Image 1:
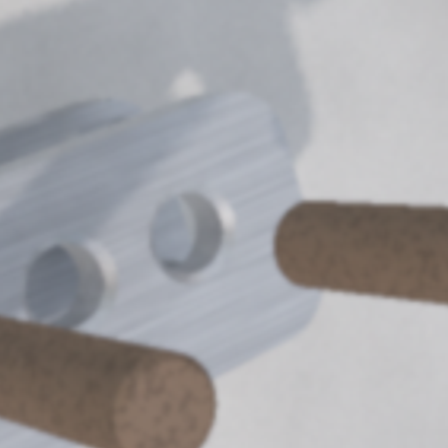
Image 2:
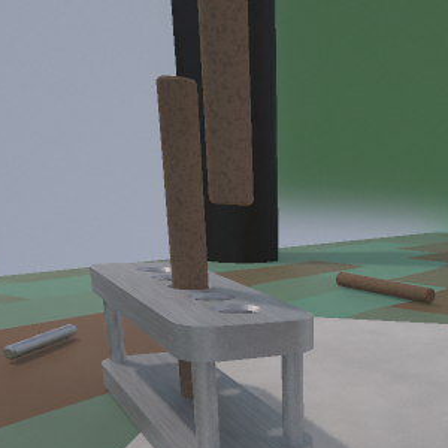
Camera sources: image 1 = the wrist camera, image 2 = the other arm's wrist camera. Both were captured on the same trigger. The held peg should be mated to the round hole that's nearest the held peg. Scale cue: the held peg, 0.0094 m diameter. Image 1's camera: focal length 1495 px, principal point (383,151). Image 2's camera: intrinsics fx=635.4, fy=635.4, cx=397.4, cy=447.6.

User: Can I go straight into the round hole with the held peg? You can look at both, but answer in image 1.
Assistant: Yes. It's lined up and straight, so push it straight in.
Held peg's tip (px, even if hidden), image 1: (305,243)
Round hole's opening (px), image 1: (193,233)
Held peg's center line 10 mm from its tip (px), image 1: (363,248)
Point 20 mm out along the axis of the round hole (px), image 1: (290,241)
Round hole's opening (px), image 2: (236,308)
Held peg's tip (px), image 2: (231,203)
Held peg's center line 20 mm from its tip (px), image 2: (227,99)
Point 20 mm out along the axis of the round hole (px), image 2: (232,216)
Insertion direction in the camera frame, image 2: [-0.05, 0.92, 0.38]
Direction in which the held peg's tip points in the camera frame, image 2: [-0.05, 0.92, 0.39]
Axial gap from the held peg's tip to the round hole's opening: 22.6 mm
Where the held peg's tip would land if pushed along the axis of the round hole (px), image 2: (236,308)
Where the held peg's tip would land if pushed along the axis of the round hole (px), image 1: (194,234)
